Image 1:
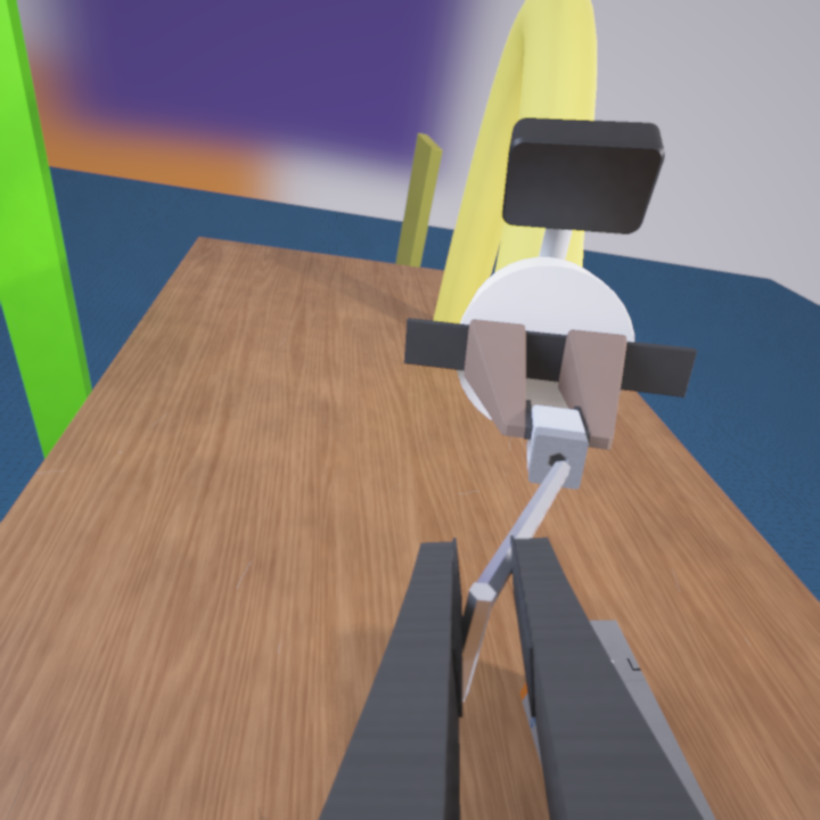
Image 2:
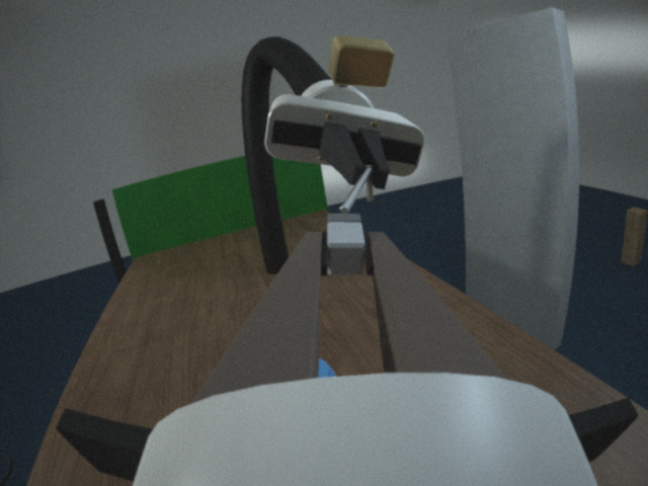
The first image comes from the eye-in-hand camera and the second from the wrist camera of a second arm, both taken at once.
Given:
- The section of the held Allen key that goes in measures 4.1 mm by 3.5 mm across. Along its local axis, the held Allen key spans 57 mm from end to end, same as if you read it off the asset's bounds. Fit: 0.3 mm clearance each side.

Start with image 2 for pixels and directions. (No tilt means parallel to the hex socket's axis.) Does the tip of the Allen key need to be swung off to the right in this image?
Yes.

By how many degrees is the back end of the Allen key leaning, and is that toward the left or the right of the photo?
17°, toward the right.

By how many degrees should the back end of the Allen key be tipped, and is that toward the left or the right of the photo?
17°, toward the left.

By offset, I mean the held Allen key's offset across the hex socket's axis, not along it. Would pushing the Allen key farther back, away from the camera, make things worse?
No

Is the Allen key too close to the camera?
Yes.

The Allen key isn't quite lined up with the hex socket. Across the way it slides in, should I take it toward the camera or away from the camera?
away
